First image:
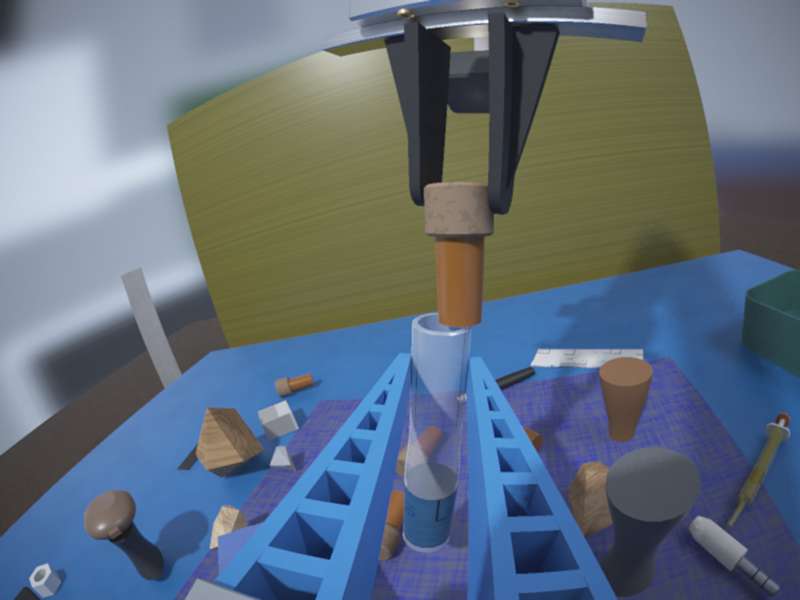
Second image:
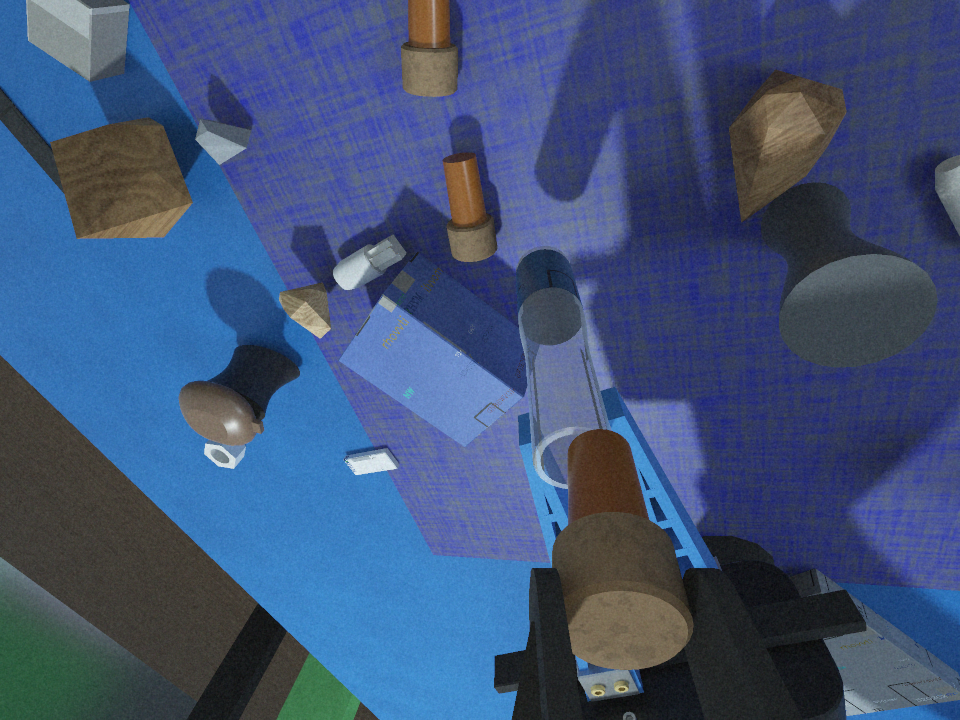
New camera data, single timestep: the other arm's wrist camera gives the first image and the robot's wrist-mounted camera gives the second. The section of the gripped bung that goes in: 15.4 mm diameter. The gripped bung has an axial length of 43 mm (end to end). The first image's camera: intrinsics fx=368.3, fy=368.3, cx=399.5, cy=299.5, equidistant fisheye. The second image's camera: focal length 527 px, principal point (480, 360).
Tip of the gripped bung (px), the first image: (460, 320)
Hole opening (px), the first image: (442, 322)
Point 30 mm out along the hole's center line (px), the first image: (445, 230)
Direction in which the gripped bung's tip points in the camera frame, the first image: [0.03, 0.97, 0.22]
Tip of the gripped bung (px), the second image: (599, 454)
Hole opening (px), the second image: (574, 460)
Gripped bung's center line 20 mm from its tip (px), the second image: (607, 520)
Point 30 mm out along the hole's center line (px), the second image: (593, 573)
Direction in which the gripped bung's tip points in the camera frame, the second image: [0.11, -0.49, 0.87]
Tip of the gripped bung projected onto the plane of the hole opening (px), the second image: (598, 452)
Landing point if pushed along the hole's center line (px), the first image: (459, 322)
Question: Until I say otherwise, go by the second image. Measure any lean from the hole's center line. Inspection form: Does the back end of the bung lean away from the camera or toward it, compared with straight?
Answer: The back end leans 4.0° toward the camera.
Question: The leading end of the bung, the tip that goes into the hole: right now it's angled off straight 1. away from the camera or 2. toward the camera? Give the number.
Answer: 1
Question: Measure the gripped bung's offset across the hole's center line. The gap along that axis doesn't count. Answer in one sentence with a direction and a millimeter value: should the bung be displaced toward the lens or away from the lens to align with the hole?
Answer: It should be displaced 1 mm away from the lens.
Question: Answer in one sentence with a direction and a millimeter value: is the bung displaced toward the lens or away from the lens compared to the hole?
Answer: It is displaced 1 mm toward the lens.
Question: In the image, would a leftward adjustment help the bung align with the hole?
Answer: Yes
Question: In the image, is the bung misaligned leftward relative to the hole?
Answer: No
